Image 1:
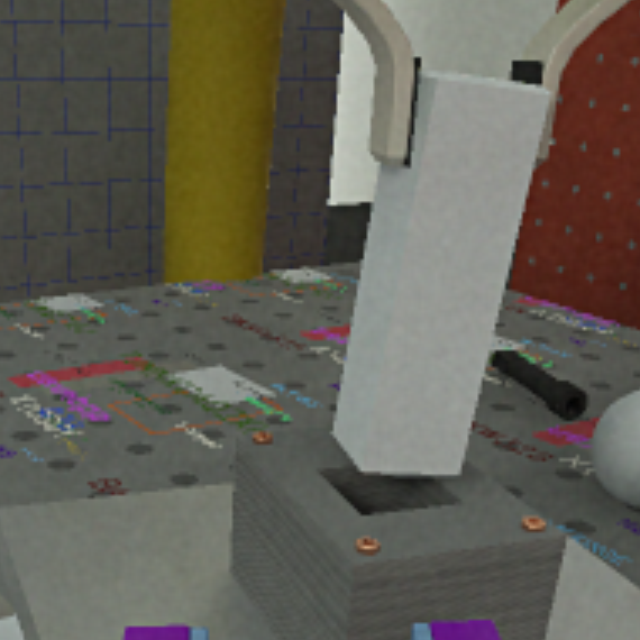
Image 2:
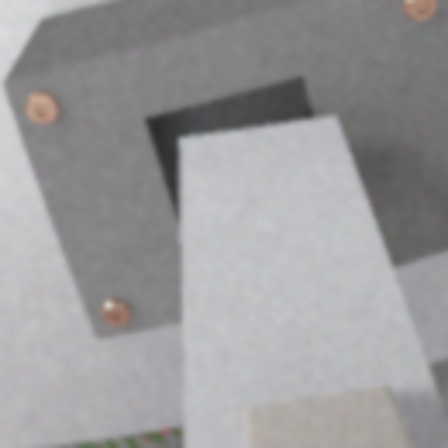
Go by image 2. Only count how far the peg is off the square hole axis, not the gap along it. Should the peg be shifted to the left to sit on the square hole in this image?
Yes

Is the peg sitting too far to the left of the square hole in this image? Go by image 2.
No

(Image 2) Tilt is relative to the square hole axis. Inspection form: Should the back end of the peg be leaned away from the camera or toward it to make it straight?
The back end should be leaned 5° toward the camera.

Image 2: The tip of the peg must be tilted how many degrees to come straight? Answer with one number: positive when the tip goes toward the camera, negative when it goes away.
-5°

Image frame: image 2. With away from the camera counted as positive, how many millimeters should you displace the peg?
-2 mm

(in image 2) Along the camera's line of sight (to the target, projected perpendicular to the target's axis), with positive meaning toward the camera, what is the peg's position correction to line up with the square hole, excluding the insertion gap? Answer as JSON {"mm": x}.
{"mm": 2}

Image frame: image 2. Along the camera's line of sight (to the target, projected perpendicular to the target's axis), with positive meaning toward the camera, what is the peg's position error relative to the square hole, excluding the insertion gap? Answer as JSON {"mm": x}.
{"mm": -2}

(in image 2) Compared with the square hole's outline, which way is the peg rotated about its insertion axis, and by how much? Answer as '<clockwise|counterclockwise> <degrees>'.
clockwise 8

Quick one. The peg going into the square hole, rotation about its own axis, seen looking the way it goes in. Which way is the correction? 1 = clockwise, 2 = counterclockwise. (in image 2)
2

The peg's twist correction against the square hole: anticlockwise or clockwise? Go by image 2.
The twist correction is anticlockwise.
